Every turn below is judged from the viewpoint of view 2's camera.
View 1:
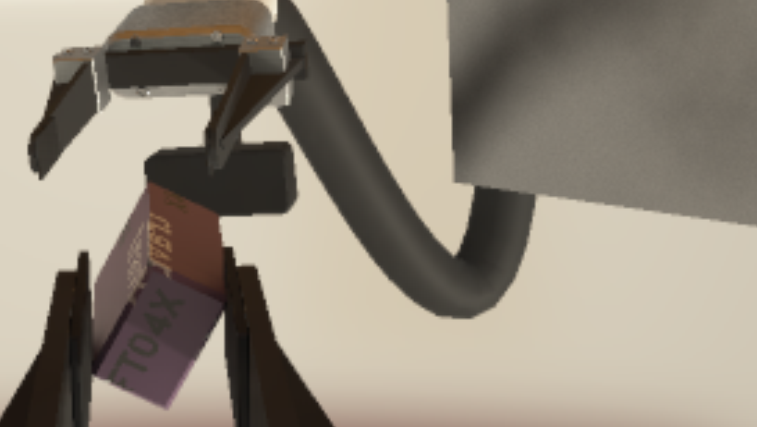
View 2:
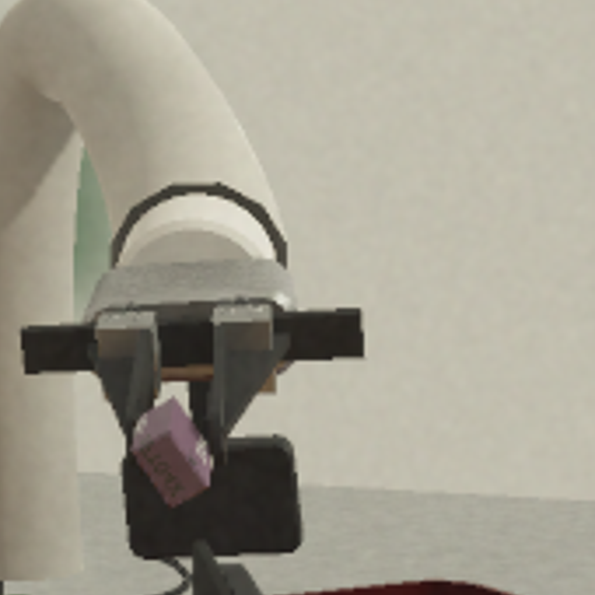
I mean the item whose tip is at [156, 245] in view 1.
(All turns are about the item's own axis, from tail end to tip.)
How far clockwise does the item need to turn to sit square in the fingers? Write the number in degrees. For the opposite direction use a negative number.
29

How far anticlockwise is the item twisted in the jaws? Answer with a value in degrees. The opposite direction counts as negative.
29
